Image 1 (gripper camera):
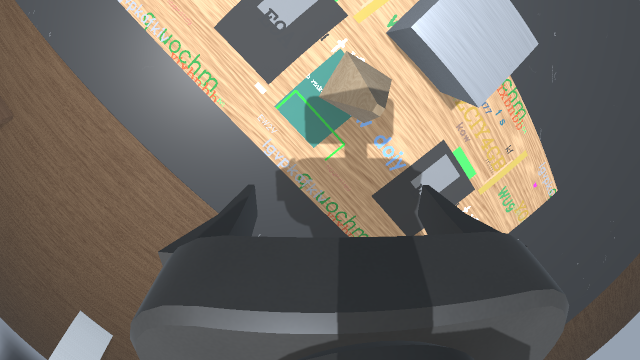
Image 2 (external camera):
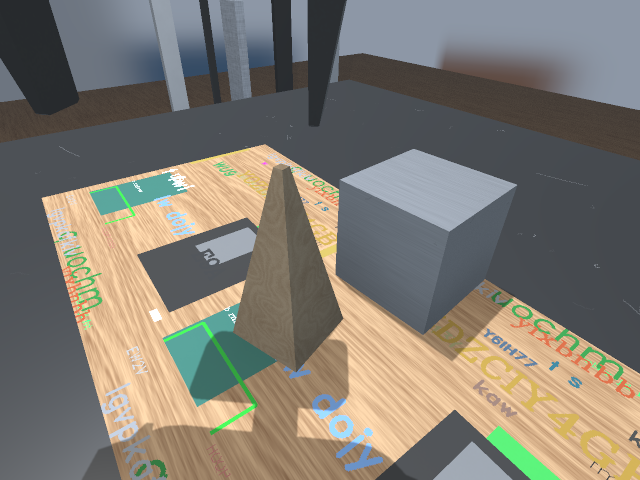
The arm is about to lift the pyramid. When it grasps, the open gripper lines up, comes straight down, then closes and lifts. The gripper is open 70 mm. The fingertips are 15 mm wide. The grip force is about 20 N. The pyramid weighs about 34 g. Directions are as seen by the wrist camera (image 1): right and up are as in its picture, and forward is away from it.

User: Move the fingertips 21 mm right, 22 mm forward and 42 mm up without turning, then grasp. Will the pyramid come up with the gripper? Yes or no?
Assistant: Yes

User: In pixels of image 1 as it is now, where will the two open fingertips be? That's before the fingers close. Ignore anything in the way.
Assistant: (307, 111) and (441, 116)

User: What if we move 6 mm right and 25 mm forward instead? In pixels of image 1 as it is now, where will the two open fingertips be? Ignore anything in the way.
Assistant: (277, 196) and (414, 196)

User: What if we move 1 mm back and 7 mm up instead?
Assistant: (255, 182) and (420, 183)

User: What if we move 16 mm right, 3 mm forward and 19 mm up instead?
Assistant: (293, 155) and (449, 157)

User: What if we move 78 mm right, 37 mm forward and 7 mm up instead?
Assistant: (412, 181) and (513, 182)
